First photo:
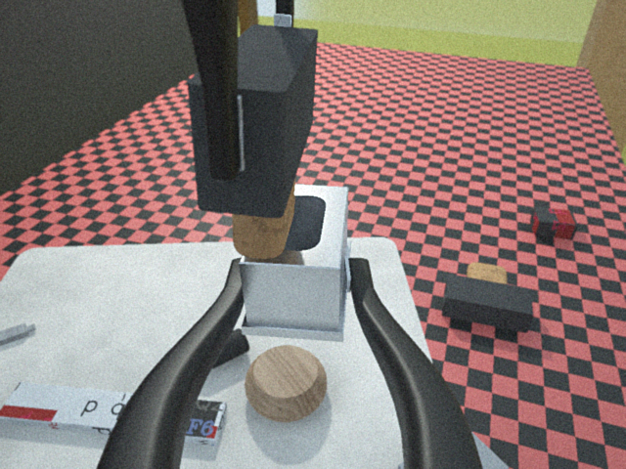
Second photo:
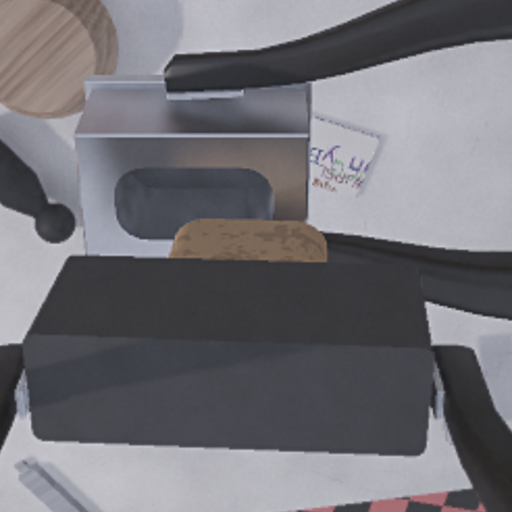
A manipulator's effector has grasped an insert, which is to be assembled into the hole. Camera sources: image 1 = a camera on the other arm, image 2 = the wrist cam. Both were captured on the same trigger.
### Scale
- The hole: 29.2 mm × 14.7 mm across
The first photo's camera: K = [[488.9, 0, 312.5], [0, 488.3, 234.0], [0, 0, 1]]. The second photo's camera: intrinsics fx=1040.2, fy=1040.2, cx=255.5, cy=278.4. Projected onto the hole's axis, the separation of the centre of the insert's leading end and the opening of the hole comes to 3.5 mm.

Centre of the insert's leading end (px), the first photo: (265, 230)
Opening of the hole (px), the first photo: (299, 220)
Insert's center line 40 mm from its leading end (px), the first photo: (265, 89)
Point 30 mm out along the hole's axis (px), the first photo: (295, 128)
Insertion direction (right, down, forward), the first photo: [0.02, 0.80, 0.60]
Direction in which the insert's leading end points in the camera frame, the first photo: [-0.05, 0.83, 0.55]
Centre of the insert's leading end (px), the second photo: (250, 252)
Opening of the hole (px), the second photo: (194, 204)
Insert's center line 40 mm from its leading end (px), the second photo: (231, 364)
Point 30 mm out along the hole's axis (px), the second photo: (183, 288)
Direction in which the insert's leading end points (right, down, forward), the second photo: [0.07, -0.45, 0.89]
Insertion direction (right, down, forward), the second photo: [0.00, -0.51, 0.86]
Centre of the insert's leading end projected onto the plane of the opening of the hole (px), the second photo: (251, 243)
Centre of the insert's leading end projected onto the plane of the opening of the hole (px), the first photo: (266, 240)
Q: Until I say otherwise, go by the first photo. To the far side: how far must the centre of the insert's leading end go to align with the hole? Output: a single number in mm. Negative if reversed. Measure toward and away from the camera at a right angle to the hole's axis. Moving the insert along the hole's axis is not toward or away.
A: 9
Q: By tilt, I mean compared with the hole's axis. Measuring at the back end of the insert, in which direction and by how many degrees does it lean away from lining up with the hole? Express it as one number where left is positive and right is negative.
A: -4.5°
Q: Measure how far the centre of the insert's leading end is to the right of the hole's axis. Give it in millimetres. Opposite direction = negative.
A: -10
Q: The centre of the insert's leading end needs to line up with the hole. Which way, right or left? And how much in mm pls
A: Right, 10 mm
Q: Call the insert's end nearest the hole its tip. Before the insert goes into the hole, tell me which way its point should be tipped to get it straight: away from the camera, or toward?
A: Away
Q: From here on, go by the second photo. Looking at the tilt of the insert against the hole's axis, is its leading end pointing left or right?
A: Right
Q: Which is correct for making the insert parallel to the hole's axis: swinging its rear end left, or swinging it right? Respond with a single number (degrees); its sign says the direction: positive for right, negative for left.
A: 4.0
